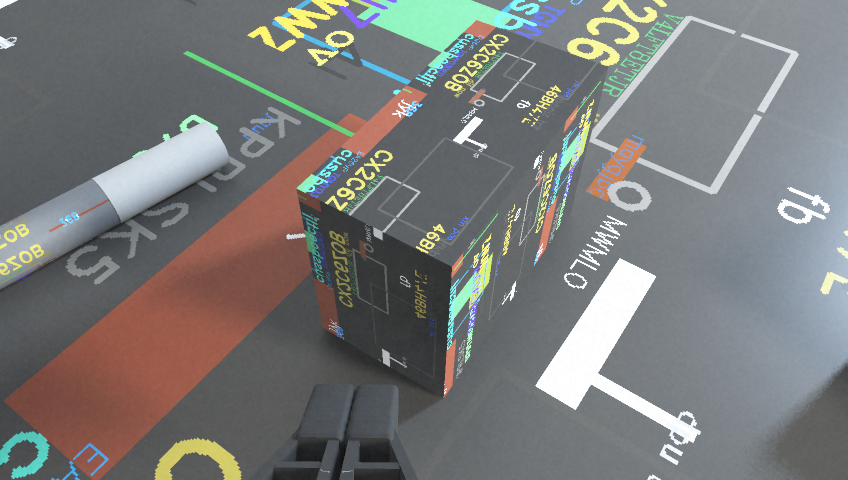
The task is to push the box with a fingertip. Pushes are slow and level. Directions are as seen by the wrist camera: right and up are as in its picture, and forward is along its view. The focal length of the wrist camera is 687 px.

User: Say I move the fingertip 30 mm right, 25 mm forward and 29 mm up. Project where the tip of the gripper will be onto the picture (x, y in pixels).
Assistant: [493, 272]

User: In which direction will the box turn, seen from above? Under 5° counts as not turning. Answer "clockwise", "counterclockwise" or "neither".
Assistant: counterclockwise

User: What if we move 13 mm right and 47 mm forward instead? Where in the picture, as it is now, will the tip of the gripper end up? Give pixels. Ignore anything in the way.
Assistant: [423, 377]

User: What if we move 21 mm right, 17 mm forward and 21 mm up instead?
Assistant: [458, 311]

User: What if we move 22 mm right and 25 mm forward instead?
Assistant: [458, 396]

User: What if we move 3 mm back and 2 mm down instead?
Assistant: [355, 437]

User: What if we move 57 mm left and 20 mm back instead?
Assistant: [12, 454]
